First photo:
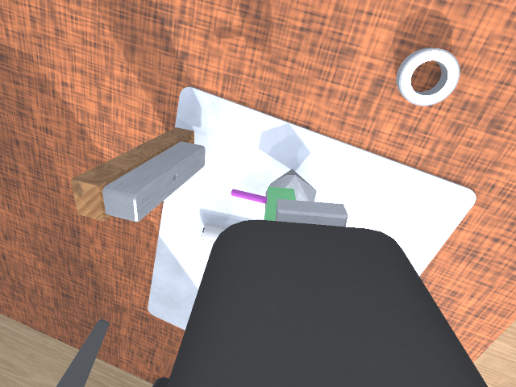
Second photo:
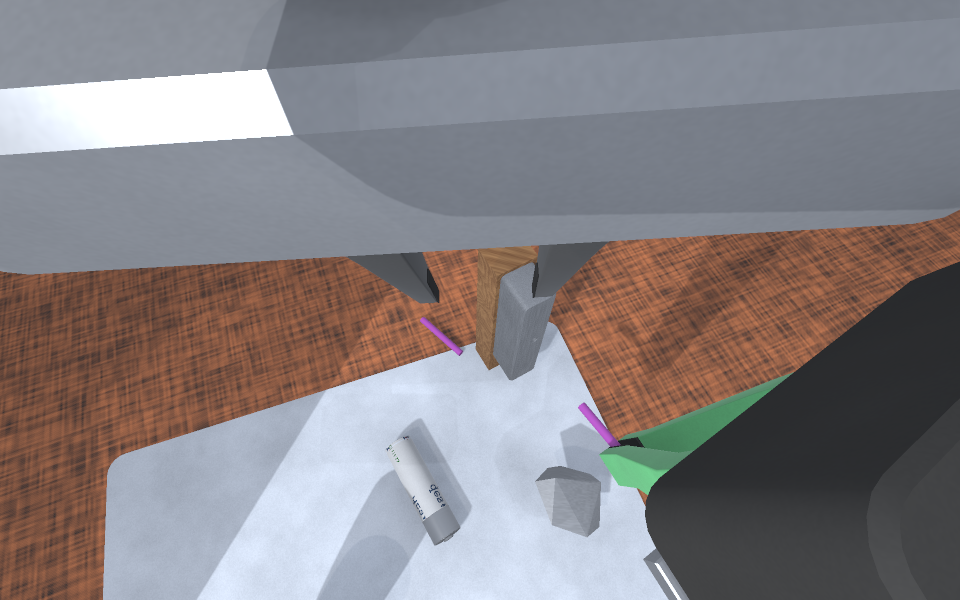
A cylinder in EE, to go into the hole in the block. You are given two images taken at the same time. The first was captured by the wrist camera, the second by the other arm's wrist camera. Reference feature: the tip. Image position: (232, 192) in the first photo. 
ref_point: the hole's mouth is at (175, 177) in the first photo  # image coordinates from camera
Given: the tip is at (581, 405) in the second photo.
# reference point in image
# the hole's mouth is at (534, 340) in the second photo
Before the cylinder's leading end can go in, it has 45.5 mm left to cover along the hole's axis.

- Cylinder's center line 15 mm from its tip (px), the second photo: (600, 427)
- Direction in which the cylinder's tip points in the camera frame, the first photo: [-0.92, -0.21, 0.32]
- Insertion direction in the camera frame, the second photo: [-0.50, -0.75, 0.43]
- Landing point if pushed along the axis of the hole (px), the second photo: (534, 338)
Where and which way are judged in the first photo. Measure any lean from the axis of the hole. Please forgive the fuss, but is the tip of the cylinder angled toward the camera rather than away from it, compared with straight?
No
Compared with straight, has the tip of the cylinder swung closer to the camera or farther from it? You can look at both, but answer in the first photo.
farther
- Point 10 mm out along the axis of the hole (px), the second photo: (543, 354)
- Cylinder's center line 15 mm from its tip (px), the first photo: (252, 197)
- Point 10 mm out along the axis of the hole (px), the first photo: (187, 180)
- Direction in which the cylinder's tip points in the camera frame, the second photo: [-0.54, -0.66, 0.51]
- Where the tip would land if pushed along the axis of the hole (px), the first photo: (173, 178)
